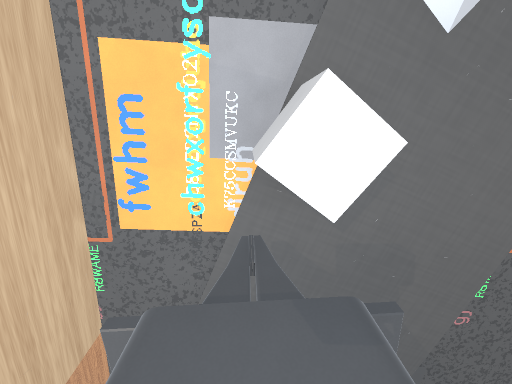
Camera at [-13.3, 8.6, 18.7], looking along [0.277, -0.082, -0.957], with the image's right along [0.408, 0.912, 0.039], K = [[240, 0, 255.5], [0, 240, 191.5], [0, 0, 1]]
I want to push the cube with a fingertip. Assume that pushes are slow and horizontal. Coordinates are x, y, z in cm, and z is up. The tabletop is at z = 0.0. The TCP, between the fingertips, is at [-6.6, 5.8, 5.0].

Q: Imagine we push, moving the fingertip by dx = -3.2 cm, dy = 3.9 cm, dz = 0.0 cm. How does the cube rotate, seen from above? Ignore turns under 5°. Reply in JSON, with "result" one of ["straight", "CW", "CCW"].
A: {"result": "CW"}

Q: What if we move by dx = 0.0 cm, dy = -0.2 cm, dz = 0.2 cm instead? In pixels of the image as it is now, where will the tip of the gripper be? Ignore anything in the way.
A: [248, 243]

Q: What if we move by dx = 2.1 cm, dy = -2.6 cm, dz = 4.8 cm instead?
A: [220, 346]

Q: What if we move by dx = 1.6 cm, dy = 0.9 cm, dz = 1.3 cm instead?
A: [276, 267]

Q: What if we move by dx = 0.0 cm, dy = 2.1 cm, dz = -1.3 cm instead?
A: [278, 219]

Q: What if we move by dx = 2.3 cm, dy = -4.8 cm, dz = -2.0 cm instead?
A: [205, 277]

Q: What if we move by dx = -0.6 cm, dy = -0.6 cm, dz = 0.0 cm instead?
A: [237, 236]

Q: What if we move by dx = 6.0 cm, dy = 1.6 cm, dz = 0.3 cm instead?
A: [308, 305]

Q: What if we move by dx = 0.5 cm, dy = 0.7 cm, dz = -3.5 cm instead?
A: [261, 220]
